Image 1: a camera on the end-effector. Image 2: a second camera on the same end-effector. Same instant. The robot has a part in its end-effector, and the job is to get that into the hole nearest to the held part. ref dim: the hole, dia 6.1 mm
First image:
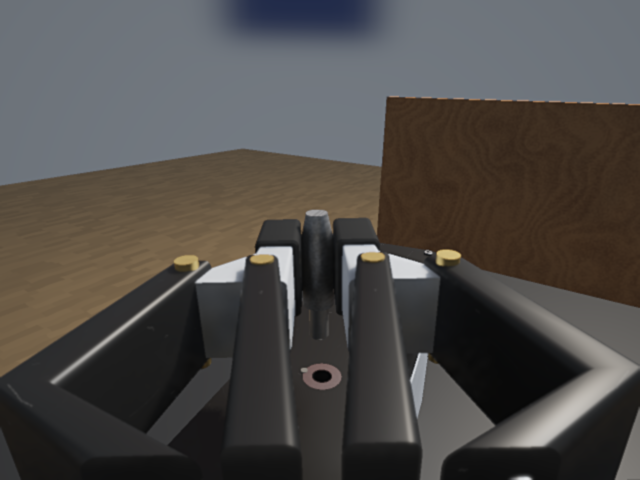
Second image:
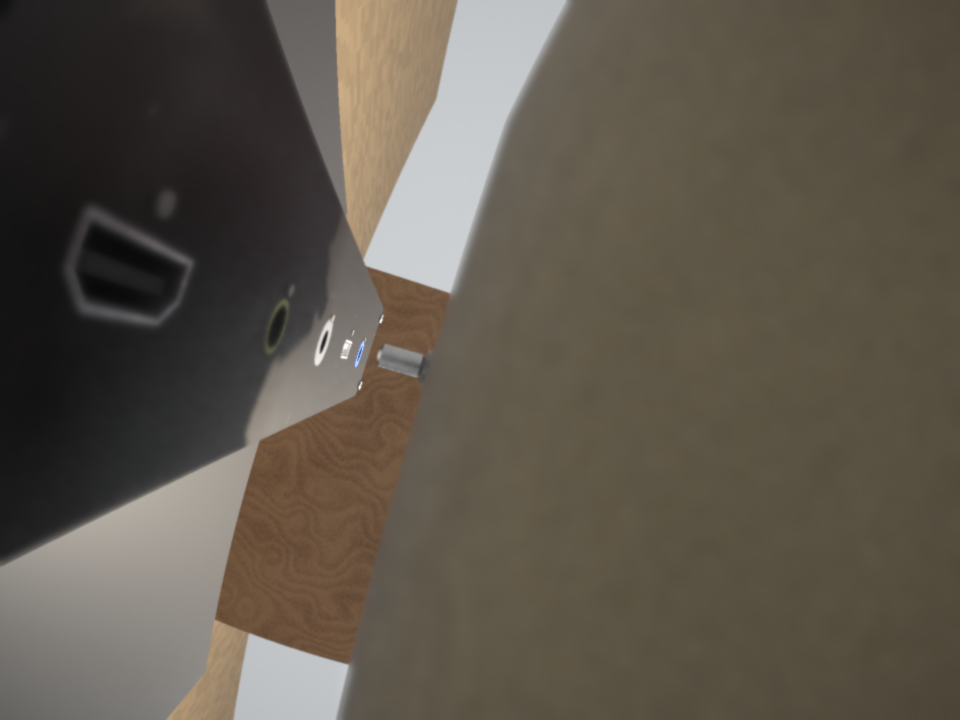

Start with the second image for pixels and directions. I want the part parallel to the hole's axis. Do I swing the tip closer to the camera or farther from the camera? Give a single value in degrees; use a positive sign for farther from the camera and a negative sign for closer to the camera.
-1
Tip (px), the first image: (319, 336)
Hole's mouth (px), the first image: (322, 376)
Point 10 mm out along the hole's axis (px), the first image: (322, 348)
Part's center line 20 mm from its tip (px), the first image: (317, 274)
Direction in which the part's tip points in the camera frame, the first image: [0.02, 0.93, 0.36]
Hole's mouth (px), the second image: (323, 342)
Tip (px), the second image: (378, 354)
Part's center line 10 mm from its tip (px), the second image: (419, 365)
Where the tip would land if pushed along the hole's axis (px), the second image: (325, 336)
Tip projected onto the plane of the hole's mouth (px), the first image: (318, 374)
